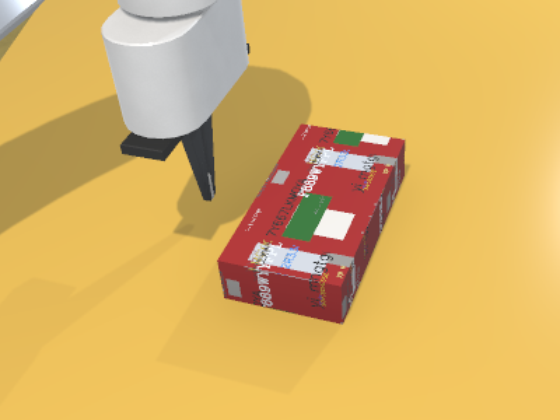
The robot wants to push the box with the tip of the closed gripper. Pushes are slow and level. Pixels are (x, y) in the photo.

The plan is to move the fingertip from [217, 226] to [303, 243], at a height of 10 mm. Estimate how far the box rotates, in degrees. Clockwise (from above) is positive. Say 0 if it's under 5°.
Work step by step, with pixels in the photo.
In the photo, it goes mostly right.
The center of mass is at [319, 214]. Projected to the push's height, it's at [320, 218].
The push's line passes below the center of mass.
Pushing right, below the center of mass, turns it counterclockwise.
Answer: -21
